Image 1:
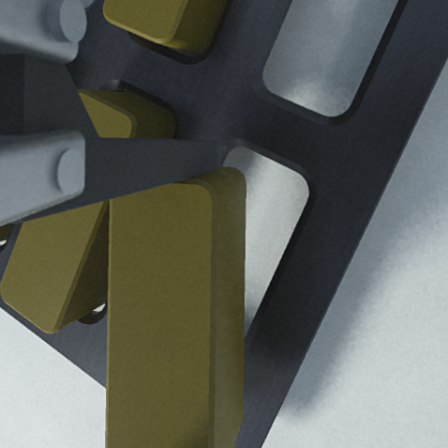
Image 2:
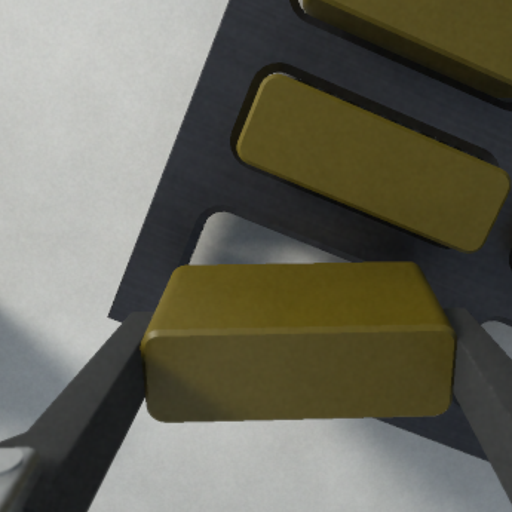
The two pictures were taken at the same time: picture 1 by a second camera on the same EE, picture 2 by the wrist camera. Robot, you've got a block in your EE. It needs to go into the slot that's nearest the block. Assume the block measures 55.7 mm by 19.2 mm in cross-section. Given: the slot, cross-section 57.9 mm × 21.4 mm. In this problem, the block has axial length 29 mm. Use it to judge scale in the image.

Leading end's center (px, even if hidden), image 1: (201, 294)
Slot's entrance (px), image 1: (219, 274)
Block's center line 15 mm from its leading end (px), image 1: (181, 317)
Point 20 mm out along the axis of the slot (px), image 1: (184, 301)
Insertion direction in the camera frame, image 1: [0.41, 0.02, 0.91]
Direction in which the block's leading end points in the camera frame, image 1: [0.29, 0.02, 0.96]
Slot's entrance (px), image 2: (307, 293)
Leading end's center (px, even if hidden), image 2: (298, 301)
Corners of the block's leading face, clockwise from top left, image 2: (174, 267), (419, 263), (415, 333), (179, 337)
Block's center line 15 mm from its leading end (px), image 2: (299, 336)
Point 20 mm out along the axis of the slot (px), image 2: (309, 326)
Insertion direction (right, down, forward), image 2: [-0.03, -0.17, 0.99]
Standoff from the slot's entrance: 8.2 mm
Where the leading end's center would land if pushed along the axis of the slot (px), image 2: (297, 289)
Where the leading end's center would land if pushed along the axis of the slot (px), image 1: (214, 283)

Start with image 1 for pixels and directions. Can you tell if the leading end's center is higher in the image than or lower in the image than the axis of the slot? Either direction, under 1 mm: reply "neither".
Lower

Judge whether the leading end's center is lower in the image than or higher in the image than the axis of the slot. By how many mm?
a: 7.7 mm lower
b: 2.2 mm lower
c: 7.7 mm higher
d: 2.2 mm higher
b

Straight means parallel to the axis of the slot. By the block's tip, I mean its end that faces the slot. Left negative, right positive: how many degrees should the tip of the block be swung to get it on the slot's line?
8°

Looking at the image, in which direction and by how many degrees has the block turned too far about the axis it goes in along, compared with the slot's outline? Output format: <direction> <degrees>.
counterclockwise 23

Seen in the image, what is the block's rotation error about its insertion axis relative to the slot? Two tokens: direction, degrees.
anticlockwise 23

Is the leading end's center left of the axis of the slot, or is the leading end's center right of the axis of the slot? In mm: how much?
1.1 mm left

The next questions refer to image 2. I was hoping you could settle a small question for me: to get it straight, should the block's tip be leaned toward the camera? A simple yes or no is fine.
No
